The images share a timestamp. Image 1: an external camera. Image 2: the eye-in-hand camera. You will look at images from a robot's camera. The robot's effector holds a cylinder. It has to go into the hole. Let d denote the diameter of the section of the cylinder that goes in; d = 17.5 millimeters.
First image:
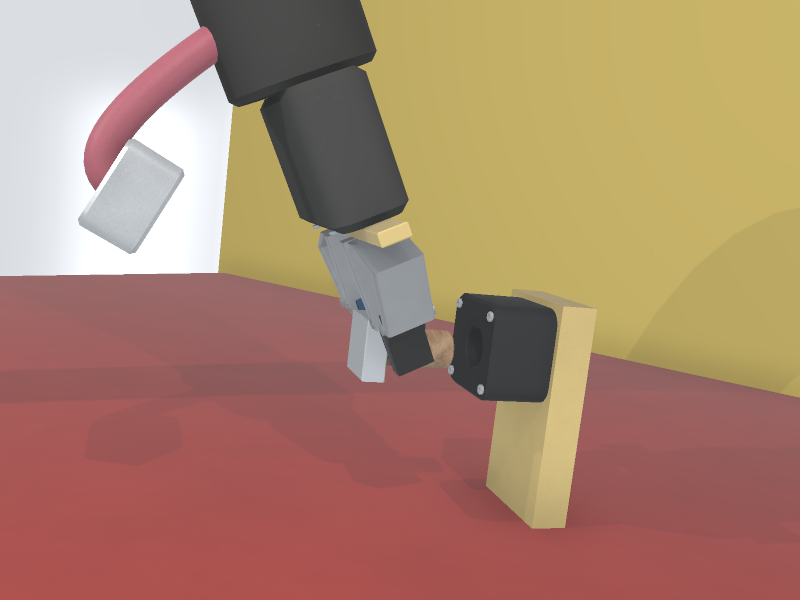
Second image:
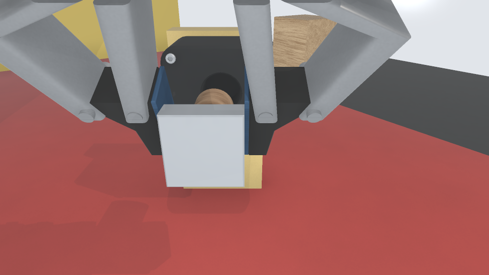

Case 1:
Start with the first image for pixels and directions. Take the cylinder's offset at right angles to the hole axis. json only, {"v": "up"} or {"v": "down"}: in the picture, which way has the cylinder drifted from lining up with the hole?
{"v": "down"}
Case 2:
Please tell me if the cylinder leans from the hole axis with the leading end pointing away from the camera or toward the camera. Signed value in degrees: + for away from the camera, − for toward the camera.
0
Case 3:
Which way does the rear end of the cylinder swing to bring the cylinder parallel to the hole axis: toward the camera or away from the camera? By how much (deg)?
0°
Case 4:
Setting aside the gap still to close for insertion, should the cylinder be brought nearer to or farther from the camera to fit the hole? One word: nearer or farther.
nearer
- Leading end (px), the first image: [447, 349]
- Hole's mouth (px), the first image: [473, 346]
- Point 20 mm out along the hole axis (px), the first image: [433, 344]
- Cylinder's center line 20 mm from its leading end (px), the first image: [406, 347]
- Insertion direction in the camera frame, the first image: [0.95, 0.07, 0.31]
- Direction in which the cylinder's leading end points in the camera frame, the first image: [0.95, 0.07, 0.31]
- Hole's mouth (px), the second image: [221, 93]
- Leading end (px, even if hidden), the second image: [214, 106]
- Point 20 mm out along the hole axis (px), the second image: [218, 108]
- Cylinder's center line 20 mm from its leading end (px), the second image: [210, 124]
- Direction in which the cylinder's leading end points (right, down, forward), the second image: [0.00, -0.45, 0.89]
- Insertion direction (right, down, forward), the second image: [0.00, -0.45, 0.89]
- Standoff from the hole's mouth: 11.7 mm
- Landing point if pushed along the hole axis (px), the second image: [216, 97]
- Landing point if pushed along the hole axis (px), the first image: [471, 350]
